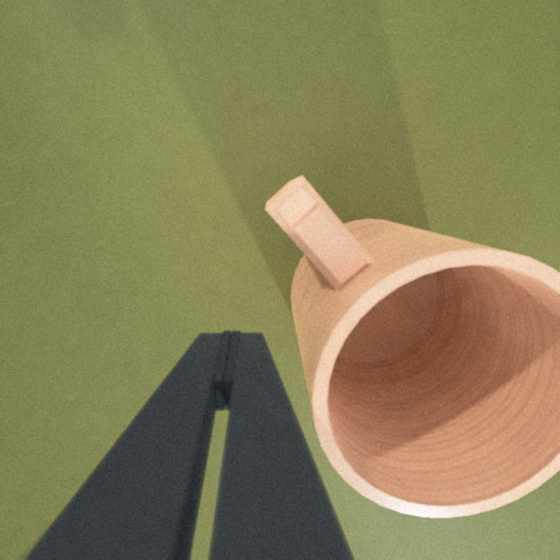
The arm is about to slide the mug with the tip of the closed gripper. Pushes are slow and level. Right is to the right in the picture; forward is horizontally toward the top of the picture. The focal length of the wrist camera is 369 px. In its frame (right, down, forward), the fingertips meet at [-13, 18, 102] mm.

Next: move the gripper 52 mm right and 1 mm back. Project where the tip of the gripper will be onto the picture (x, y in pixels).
[419, 344]

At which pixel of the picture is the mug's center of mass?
[382, 311]

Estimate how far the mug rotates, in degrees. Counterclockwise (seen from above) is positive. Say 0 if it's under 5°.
0
